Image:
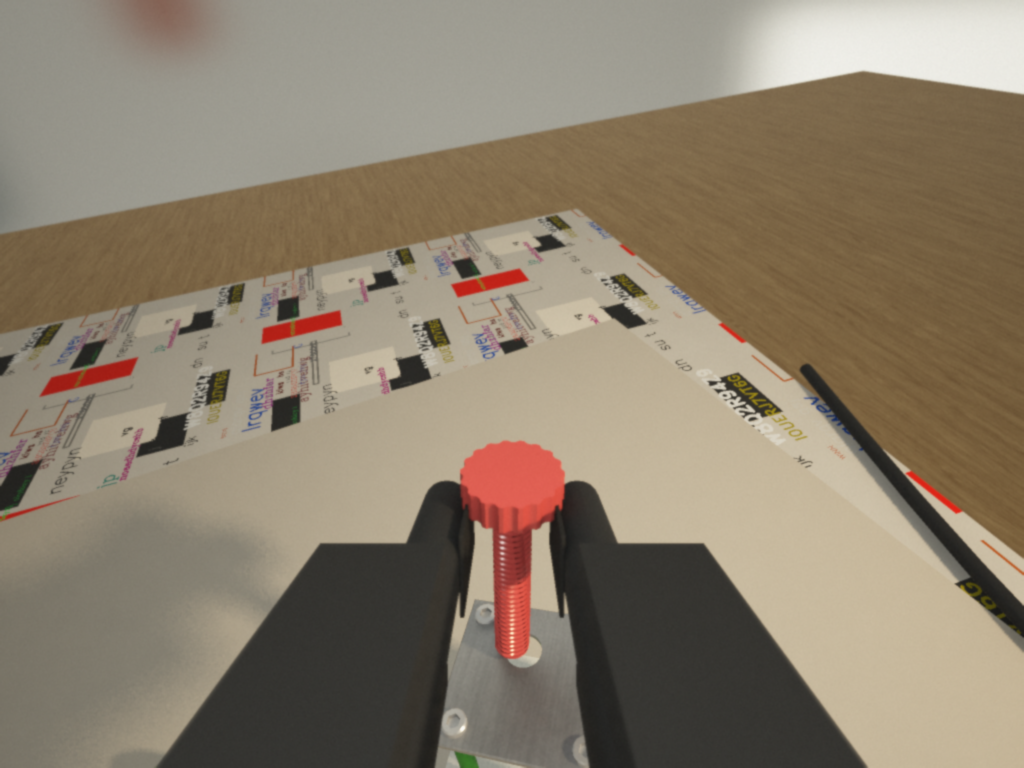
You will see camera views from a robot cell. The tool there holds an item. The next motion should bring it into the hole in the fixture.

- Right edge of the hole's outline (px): x=541, y=645
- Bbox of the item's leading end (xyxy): [495, 629, 528, 659]
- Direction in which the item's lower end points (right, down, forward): [0.00, 0.85, 0.52]

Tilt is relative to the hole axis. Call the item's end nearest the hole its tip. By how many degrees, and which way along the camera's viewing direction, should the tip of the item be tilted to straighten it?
4° away from the camera
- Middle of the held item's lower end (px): x=512, y=644
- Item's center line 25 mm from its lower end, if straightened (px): x=502, y=592
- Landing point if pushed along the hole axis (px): x=512, y=648

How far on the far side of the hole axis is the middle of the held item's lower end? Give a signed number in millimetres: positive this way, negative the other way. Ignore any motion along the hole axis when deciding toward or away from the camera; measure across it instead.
1.2
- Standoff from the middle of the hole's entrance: 2.0 mm

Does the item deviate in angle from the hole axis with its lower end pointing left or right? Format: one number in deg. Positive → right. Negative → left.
-7

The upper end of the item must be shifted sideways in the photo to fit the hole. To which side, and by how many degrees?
Left, 7°
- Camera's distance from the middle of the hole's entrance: 18.4 cm
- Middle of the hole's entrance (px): x=523, y=649
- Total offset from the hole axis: 3.2 mm
